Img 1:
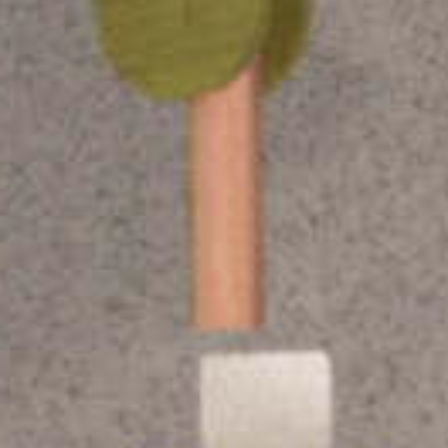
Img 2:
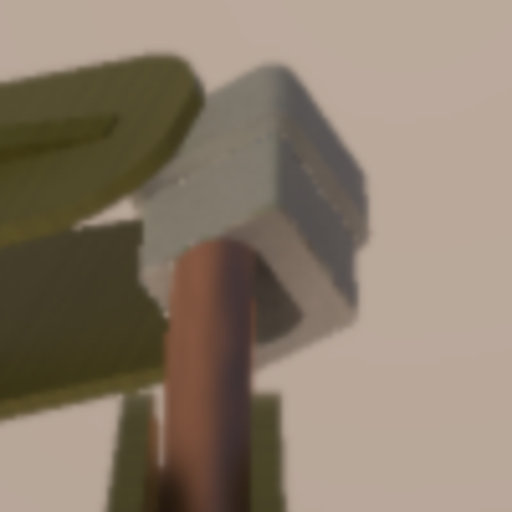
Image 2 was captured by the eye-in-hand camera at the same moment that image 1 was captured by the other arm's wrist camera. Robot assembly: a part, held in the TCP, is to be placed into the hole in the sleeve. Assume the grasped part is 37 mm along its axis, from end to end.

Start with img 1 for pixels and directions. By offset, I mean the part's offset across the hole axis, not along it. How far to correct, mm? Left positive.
-4 mm
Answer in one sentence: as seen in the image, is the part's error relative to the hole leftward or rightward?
Its error is leftward.
